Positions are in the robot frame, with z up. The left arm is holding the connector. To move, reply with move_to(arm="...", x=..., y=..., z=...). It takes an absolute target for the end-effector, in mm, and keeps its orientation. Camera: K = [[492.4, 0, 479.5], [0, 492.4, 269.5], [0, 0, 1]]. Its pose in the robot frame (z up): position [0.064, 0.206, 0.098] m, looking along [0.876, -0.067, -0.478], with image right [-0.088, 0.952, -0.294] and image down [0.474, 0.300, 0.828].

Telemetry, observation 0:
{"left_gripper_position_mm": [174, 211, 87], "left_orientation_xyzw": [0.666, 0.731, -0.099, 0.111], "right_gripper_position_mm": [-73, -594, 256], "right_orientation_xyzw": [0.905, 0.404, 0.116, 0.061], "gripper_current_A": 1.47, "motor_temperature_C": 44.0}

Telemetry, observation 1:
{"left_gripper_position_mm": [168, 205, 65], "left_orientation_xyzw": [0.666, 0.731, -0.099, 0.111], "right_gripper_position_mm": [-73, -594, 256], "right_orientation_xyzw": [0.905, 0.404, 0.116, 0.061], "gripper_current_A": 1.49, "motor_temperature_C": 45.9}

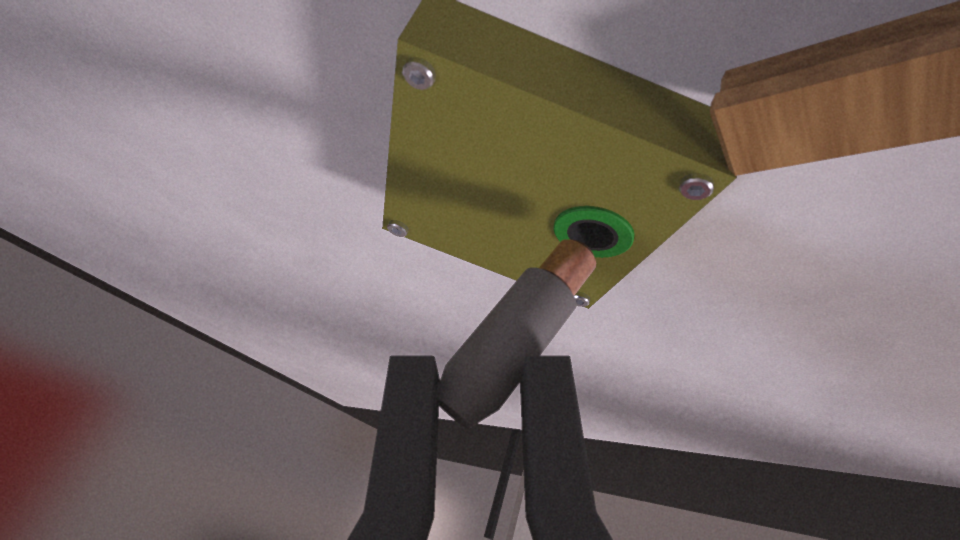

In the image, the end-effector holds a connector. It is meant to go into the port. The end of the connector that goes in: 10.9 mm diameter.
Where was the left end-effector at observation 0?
[174, 211, 87]
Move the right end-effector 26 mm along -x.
move_to(arm="right", x=-99, y=-594, z=256)
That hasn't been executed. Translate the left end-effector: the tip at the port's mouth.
move_to(arm="left", x=171, y=207, z=57)
